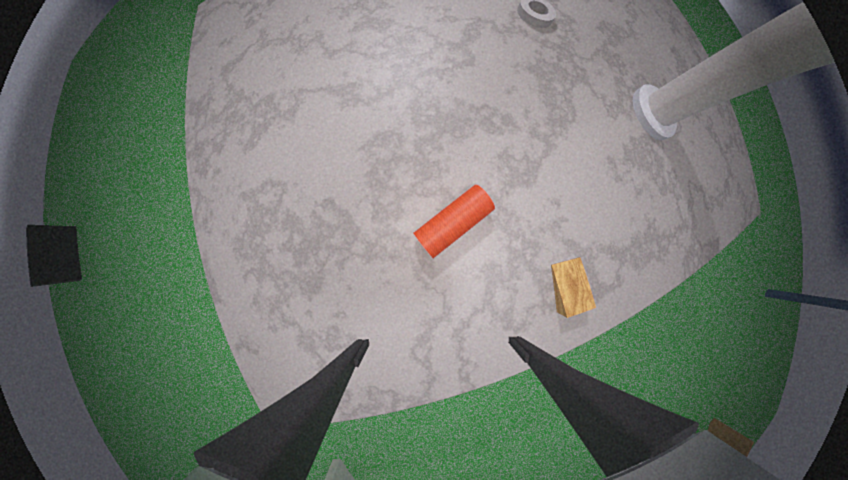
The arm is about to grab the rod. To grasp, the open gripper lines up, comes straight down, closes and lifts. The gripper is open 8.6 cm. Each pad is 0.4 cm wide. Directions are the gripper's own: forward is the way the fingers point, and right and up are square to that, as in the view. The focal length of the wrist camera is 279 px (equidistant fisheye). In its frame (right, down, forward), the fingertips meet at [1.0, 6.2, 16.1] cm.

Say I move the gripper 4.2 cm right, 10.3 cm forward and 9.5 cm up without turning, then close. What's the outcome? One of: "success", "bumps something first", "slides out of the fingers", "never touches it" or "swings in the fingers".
never touches it

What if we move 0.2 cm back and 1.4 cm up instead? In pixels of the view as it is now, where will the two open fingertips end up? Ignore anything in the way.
[368, 321] and [510, 318]

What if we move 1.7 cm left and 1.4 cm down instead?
[344, 360] and [480, 361]

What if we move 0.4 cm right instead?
[376, 342] and [514, 339]

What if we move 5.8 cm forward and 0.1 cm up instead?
[382, 315] and [487, 314]

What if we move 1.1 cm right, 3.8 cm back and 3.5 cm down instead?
[382, 426] and [540, 416]

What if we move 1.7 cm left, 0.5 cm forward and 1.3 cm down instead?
[345, 356] and [478, 356]

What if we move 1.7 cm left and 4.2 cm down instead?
[349, 397] and [478, 398]

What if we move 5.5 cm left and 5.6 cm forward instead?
[317, 315] and [420, 318]
